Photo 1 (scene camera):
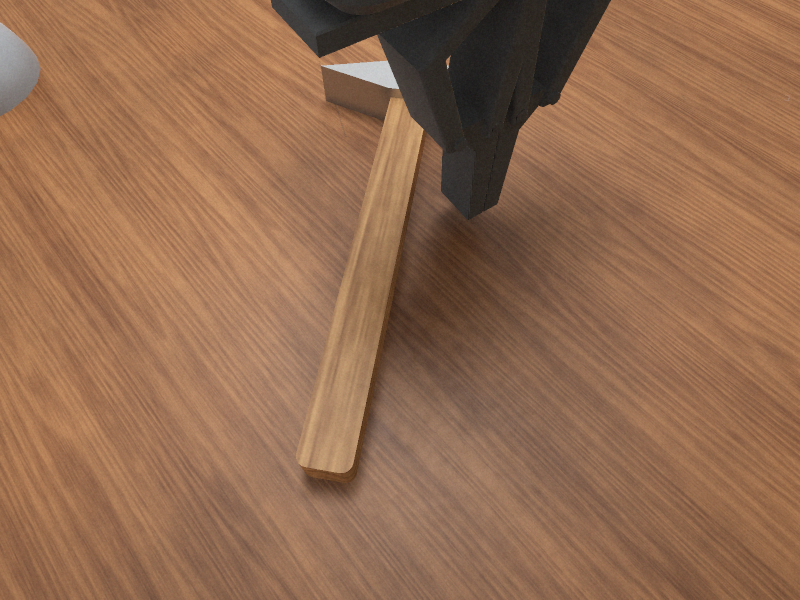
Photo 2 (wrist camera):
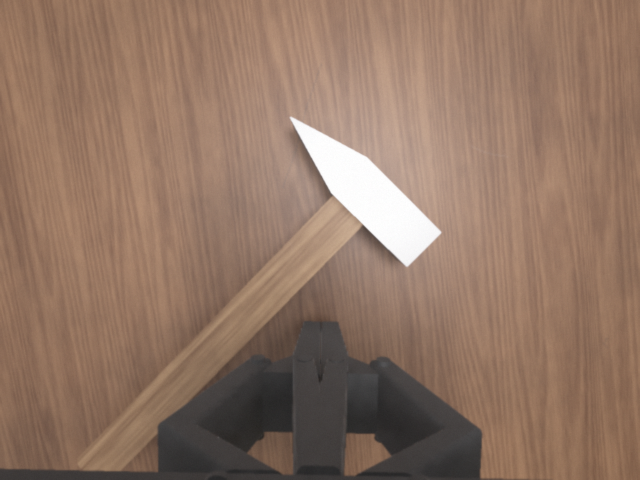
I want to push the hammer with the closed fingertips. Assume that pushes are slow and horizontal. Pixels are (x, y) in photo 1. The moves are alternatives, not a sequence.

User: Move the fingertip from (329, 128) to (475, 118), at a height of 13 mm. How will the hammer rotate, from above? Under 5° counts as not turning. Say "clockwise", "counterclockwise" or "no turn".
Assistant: counterclockwise

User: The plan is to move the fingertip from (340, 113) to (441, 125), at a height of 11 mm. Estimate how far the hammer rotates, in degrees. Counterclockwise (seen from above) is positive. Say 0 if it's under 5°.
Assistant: 34

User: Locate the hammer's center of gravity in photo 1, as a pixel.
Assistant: (414, 111)

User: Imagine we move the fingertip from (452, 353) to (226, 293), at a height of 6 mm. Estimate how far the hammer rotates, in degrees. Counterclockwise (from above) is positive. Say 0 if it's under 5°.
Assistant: -33

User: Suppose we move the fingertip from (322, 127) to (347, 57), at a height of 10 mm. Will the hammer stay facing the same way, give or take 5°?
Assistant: No

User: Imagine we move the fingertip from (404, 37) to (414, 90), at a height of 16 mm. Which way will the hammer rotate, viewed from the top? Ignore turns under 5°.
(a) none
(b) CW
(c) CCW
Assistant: a

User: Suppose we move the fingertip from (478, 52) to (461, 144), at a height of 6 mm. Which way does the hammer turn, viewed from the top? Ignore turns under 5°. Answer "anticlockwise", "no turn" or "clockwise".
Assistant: clockwise

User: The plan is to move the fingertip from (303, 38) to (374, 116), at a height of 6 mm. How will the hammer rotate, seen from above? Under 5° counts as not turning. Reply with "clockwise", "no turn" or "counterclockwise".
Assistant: counterclockwise

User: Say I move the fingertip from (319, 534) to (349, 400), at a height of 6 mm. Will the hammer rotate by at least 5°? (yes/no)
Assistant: no

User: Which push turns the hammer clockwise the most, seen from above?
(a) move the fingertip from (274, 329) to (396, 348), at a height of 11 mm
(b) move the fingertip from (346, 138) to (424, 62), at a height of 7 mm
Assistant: (b)
